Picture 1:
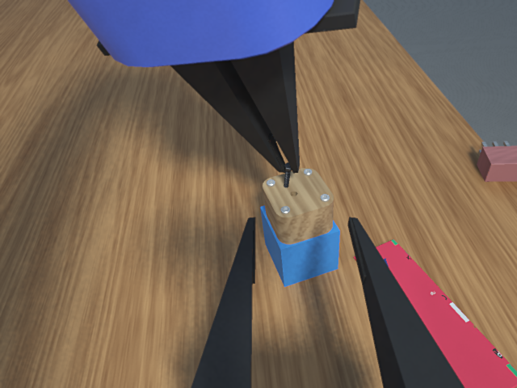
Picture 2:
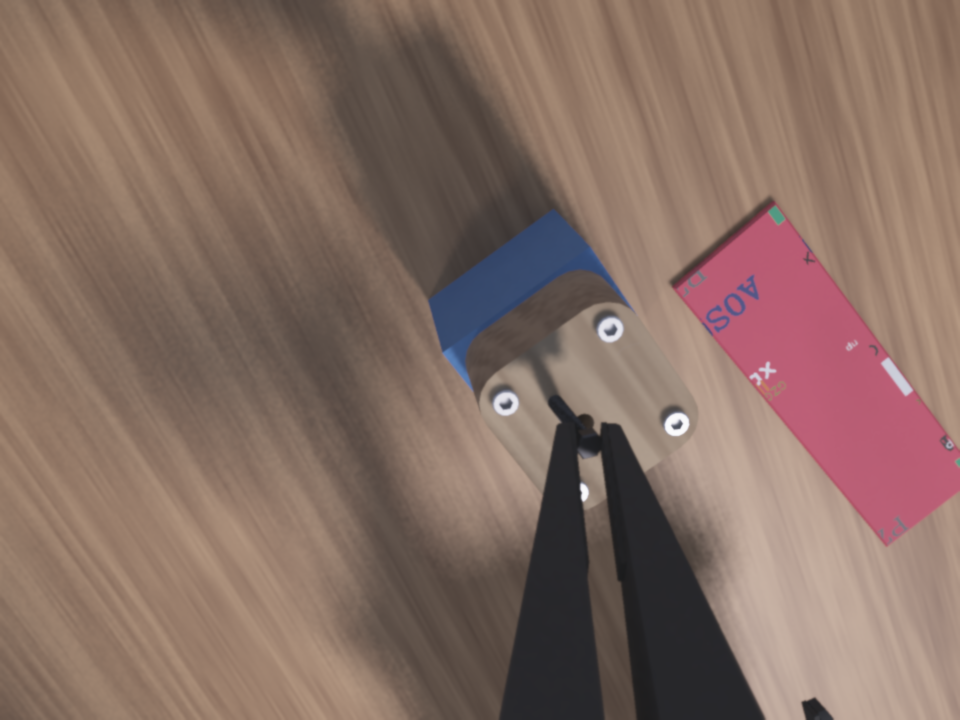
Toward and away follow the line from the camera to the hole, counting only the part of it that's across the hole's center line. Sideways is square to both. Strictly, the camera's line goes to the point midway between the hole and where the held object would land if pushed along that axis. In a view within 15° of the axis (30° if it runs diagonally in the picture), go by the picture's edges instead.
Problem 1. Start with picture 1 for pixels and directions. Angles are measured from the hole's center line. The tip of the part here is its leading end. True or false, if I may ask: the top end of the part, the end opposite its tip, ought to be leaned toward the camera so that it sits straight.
False
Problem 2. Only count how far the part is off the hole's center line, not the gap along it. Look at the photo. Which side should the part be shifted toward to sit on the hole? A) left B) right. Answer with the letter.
B
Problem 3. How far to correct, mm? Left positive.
-4 mm
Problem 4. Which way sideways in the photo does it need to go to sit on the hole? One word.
right
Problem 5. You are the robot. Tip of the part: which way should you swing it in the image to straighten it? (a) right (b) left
a
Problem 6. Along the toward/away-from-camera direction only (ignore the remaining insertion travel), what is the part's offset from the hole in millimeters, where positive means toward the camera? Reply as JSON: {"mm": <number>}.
{"mm": -6}
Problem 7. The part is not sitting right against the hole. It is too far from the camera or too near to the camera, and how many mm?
Too far from the camera, by 6 mm.
